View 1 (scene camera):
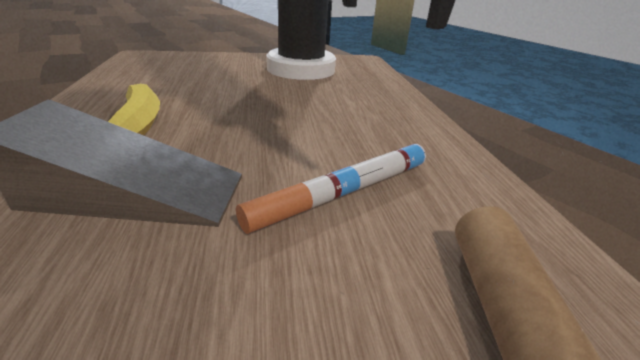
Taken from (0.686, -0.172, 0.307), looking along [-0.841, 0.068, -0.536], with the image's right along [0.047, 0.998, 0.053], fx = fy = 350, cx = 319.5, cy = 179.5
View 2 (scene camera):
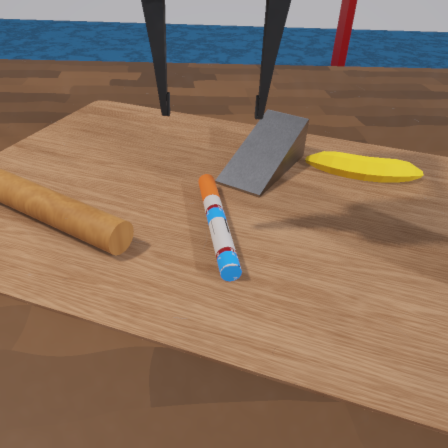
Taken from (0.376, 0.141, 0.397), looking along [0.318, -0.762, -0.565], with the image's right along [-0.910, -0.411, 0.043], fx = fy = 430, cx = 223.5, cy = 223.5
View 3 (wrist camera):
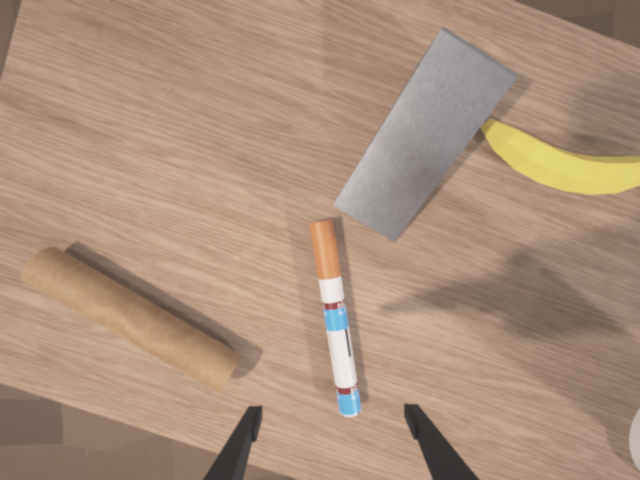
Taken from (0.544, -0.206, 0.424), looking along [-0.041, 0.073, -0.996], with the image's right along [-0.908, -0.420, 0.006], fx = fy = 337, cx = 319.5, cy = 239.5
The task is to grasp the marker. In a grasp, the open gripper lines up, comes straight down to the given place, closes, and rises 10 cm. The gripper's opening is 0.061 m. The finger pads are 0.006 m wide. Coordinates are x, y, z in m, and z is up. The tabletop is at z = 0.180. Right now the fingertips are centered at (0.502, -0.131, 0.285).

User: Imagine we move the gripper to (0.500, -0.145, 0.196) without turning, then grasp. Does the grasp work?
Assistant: No.
